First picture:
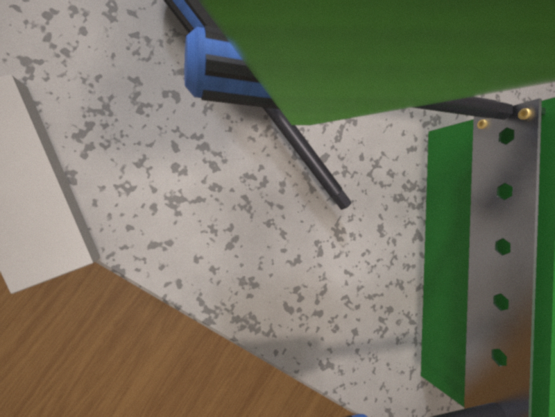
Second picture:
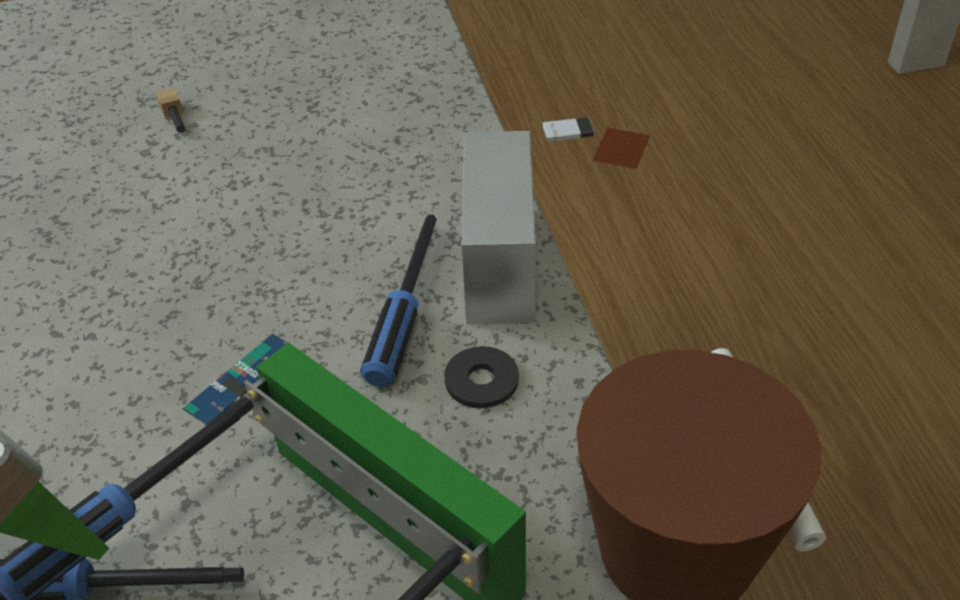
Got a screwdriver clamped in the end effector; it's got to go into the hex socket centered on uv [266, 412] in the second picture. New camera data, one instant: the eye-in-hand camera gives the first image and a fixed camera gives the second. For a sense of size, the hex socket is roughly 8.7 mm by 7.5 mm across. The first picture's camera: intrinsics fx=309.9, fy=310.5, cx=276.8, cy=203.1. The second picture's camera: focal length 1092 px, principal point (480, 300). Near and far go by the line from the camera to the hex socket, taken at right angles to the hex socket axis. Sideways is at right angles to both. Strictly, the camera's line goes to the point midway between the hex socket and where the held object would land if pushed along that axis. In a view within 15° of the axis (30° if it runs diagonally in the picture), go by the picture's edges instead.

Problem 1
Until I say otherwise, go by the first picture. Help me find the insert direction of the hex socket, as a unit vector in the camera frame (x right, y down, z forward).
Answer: [0.95, 0.03, 0.31]
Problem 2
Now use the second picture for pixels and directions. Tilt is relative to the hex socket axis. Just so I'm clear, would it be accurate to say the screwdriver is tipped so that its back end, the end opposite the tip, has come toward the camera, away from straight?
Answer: Yes
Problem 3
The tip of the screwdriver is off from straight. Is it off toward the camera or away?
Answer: away
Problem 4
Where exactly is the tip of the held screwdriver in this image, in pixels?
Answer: (249, 402)
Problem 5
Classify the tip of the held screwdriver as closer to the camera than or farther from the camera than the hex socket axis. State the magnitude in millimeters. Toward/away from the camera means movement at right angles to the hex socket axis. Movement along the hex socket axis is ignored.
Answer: farther, 6.8 mm
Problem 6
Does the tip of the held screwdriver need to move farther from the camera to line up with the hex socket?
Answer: no
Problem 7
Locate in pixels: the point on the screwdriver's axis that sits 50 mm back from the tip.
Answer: (173, 460)
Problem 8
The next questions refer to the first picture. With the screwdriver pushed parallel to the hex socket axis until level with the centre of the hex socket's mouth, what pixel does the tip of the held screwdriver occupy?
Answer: (507, 111)
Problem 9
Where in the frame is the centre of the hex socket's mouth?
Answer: (506, 136)
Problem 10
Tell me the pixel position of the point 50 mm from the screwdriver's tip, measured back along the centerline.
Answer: (424, 98)
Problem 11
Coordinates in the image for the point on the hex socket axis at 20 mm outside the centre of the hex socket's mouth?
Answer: (474, 132)
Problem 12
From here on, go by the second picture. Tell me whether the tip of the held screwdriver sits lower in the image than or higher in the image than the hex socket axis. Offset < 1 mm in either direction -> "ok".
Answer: higher
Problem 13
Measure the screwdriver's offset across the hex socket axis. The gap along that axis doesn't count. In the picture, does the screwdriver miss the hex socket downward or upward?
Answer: It misses upward in the picture.
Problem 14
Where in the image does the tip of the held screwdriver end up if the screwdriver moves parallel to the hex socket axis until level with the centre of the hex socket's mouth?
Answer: (251, 400)
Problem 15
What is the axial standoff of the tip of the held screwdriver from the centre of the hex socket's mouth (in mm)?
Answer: 1.6 mm
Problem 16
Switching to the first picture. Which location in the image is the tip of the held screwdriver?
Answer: (505, 111)
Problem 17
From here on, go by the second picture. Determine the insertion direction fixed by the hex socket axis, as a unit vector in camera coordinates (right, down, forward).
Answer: [0.66, -0.55, 0.51]
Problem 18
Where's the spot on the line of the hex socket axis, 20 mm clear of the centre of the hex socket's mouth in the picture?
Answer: (236, 435)
